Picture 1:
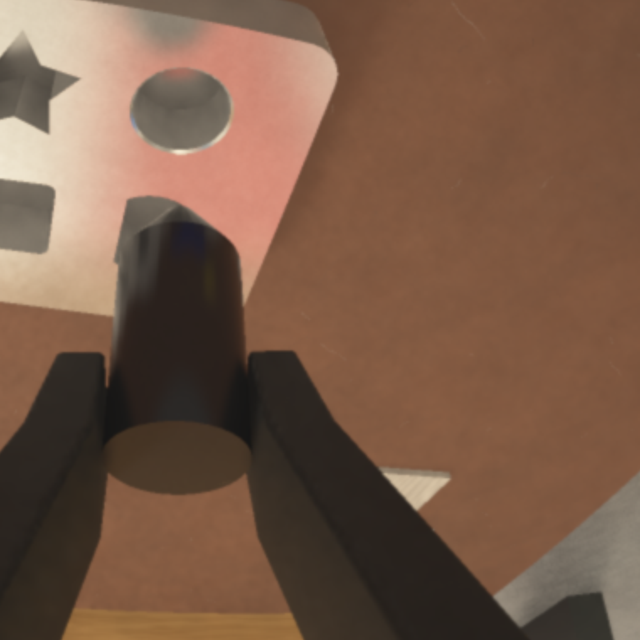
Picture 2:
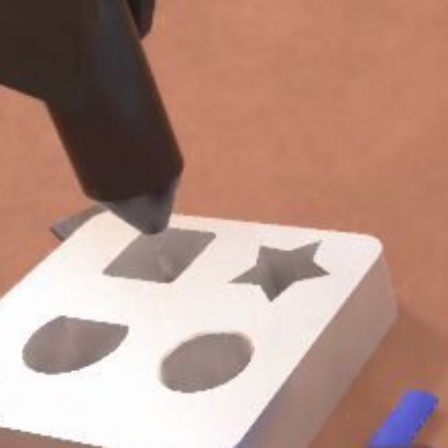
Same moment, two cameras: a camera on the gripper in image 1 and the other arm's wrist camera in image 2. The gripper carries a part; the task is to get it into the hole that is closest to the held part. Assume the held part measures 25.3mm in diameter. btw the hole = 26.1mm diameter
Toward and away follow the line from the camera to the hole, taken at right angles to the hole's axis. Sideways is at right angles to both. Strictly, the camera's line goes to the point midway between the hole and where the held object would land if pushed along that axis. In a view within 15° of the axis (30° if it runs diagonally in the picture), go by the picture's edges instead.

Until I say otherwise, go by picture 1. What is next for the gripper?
Move the part 1.4 mm right. Then slide it straight in.

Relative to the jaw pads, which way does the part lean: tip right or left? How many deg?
2° right
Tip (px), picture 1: (180, 217)
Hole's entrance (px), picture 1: (181, 112)
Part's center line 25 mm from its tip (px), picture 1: (179, 302)
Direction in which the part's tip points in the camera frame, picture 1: [0.02, -0.77, 0.64]
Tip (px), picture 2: (154, 227)
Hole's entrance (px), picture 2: (205, 359)
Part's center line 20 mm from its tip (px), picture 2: (126, 156)
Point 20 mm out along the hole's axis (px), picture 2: (182, 302)
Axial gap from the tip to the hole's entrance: 42.7 mm
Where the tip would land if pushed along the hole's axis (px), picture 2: (207, 356)
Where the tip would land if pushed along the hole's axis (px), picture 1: (176, 112)
